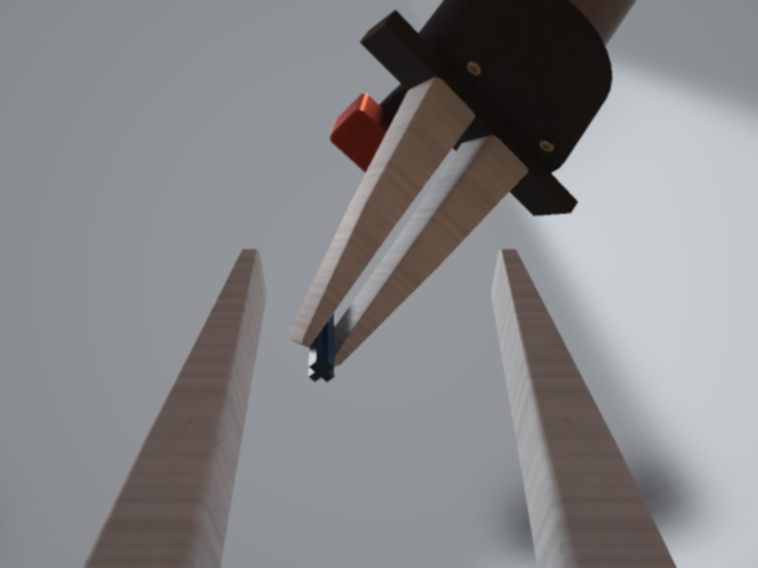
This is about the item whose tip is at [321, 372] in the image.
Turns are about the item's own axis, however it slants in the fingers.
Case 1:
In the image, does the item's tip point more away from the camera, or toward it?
toward
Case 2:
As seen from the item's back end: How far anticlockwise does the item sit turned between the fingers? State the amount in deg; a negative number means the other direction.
6
